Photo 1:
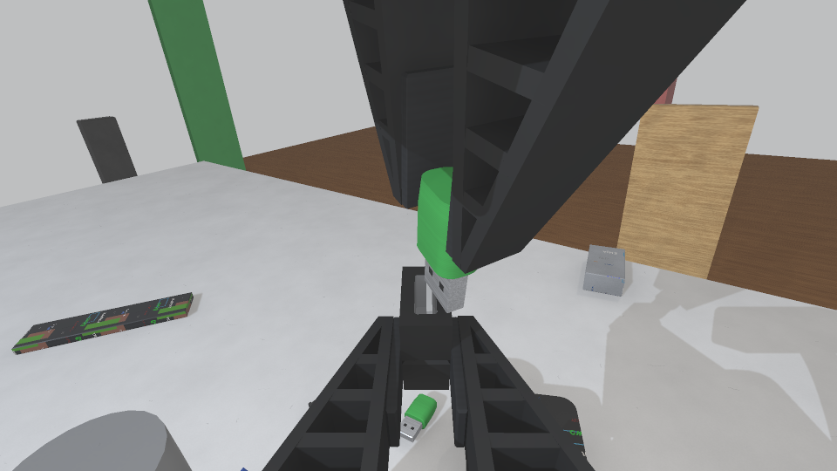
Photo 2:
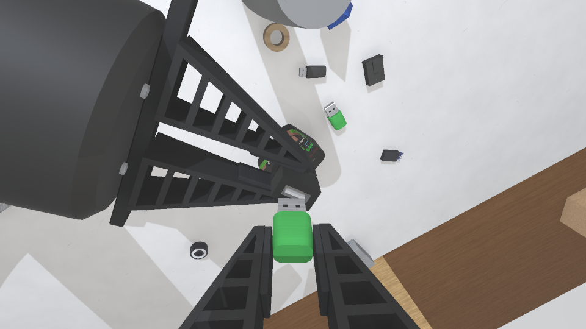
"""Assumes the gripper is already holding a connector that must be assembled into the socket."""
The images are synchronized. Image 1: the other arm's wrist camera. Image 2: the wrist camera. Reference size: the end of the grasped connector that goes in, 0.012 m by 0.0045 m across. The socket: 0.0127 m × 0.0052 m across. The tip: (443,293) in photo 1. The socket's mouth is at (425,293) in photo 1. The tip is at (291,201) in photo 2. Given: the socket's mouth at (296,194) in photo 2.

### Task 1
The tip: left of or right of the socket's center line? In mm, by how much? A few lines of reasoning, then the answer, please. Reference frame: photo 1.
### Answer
Tip at (443,293), socket at (425,293)
Gap along the axis ≈ 0.4 mm
Pushed straight in, it lands at (443,294)
Its miss has a component of 17.7 px right
Scale that way ≈ 4.17 px/mm
Offset = 17.7 / 4.17 = 4.2 mm
Answer: right, 4.2 mm
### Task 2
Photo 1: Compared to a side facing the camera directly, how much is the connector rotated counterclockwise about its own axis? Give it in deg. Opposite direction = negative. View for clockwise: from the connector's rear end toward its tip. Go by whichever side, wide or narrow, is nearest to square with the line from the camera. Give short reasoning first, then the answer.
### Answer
Across its tip, its midline runs from (434,296) to (451,290)
Square to the camera, that would run from (433,292) to (452,294)
So it's rolled about 32° counterclockwise
Answer: 32
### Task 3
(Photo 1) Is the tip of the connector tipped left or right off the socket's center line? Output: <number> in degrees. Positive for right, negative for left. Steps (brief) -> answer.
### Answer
Tip at (443,293)
10 mm back along its center line: (445,262)
If it were straight, that would be at (444,262)
The difference has a component of 1.9 px right
At about 4.5 px/mm, that's 1.9 / 4.5 = 0.4 mm
Its rear end leans asin(0.4 / 10) = 2° that way, so its tip points left
Answer: -2
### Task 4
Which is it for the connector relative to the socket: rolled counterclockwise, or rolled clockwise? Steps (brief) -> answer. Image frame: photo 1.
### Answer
Across its tip, its midline runs from (434,296) to (451,290)
Matched to the socket, that would run from (433,293) to (452,293)
So it's rolled about 25° counterclockwise
Answer: counterclockwise
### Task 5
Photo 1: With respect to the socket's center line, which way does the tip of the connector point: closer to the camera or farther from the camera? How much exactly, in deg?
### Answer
farther, 1°
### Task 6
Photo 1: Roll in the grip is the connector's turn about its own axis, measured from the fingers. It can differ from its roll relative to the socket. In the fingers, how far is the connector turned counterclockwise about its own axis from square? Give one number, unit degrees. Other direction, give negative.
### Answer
-4
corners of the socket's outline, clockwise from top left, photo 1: (414,275), (435,275), (437,314), (414,314)
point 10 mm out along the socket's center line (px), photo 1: (425,262)
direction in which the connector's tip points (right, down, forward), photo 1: [-0.02, 0.78, 0.62]
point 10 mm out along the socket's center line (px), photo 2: (297,208)
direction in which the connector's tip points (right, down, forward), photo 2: [-0.02, -0.50, 0.87]
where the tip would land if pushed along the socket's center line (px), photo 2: (291,201)
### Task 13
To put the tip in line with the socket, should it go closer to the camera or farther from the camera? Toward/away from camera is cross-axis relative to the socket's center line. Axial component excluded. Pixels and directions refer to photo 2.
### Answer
closer
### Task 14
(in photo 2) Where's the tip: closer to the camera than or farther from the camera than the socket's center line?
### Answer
farther
